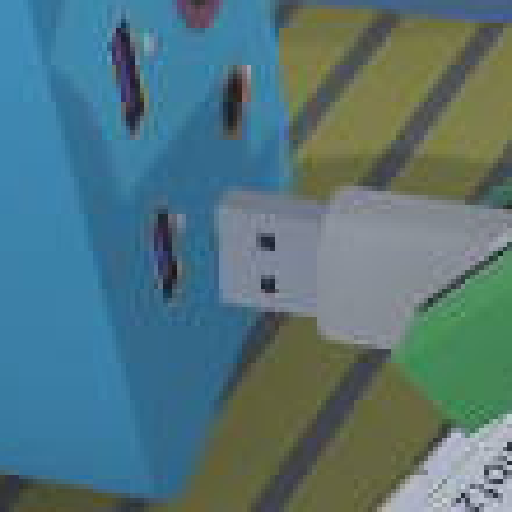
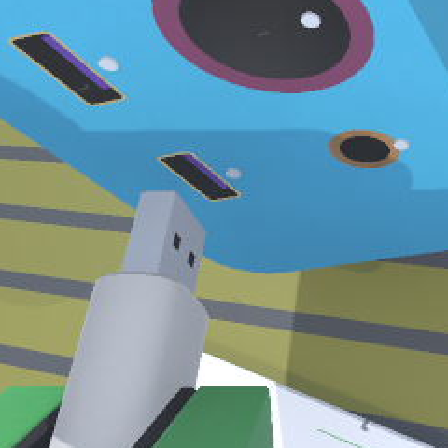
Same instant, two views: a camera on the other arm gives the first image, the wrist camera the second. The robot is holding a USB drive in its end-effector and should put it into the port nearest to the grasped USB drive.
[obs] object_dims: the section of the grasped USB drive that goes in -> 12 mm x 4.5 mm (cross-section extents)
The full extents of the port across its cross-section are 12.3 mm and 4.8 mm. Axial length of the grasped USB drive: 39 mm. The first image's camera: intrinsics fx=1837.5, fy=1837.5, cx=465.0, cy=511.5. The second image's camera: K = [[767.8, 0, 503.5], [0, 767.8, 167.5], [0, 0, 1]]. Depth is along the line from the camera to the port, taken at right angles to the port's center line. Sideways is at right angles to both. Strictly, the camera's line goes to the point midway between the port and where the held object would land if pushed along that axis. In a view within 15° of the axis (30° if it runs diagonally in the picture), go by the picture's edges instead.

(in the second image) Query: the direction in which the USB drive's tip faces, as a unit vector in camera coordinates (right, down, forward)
[-0.02, -0.85, 0.52]
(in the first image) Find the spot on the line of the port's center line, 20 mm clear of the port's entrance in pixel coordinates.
(339, 283)
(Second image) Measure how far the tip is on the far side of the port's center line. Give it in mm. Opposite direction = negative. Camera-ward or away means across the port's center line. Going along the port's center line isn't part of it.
-2.4
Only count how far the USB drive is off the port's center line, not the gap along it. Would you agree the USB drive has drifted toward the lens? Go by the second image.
Yes
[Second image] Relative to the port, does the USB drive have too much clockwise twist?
Yes.
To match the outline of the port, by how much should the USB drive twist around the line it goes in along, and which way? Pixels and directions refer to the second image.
Anticlockwise, 16°.
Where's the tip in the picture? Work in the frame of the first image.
(223, 244)
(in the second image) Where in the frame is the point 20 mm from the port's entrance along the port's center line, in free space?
(171, 311)
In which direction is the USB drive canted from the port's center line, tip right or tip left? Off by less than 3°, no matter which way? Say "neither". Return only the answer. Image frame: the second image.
neither
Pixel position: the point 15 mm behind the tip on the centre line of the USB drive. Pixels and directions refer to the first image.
(356, 266)
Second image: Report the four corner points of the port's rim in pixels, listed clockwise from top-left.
(158, 158), (189, 152), (239, 195), (211, 200)
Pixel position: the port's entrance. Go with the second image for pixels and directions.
(200, 177)
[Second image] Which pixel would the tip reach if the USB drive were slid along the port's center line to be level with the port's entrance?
(186, 166)
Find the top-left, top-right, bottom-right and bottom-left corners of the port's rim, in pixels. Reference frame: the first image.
(163, 199), (179, 277), (166, 308), (149, 230)
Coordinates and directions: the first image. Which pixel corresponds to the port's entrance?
(164, 254)
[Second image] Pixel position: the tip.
(175, 212)
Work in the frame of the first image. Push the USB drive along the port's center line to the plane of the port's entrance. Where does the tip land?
(160, 234)
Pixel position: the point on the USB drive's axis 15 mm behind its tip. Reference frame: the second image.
(150, 319)
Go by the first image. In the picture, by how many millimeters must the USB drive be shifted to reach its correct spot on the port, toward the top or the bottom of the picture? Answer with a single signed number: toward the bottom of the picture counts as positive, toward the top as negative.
+2.1 mm
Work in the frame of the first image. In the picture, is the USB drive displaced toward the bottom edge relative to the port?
No
